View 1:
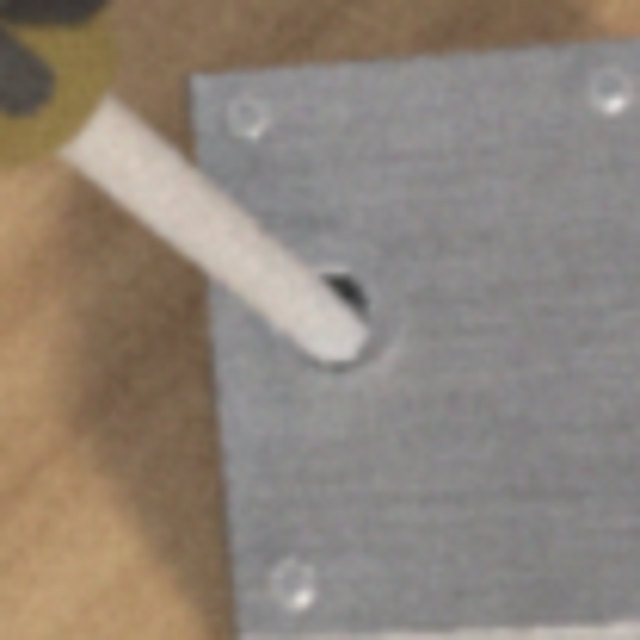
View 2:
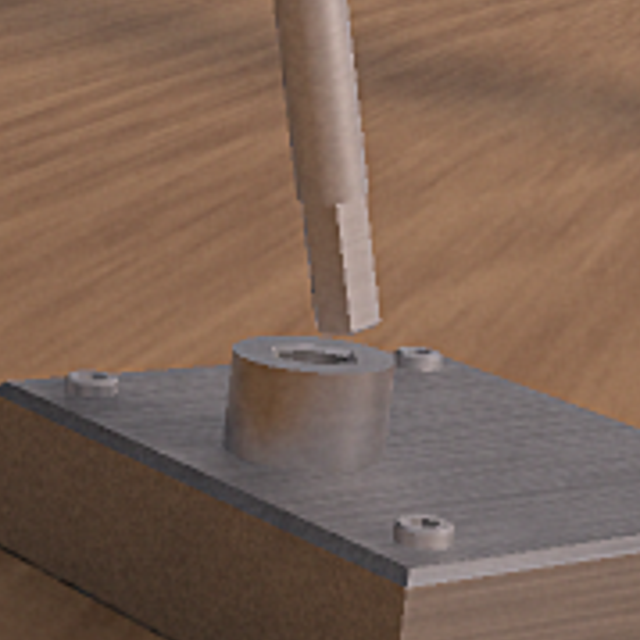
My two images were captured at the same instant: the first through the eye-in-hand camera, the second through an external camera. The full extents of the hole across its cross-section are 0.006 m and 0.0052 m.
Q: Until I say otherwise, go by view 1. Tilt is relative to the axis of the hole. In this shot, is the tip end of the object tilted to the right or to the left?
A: It's tilted to the right.
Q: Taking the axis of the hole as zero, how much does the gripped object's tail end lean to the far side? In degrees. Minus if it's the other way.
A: -1
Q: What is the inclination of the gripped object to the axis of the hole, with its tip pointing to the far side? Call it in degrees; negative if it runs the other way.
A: +1
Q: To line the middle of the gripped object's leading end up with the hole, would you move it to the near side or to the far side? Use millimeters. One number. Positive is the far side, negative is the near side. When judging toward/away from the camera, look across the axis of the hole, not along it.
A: +4
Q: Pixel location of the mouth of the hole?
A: [333, 302]
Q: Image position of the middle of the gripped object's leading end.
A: [337, 335]
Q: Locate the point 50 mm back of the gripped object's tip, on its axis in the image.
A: [128, 160]
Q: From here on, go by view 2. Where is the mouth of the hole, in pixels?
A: [314, 354]
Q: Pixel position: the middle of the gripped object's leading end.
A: [348, 324]
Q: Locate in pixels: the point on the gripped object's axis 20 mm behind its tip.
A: [316, 59]
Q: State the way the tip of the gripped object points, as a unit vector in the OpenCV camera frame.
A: [0.07, 0.97, 0.25]
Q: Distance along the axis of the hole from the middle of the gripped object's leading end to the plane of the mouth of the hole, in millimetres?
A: 3 mm
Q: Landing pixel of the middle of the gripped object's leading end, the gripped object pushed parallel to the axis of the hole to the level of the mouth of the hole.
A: [343, 365]
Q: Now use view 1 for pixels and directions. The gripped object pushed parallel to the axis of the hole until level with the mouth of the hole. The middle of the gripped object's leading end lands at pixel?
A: [337, 344]
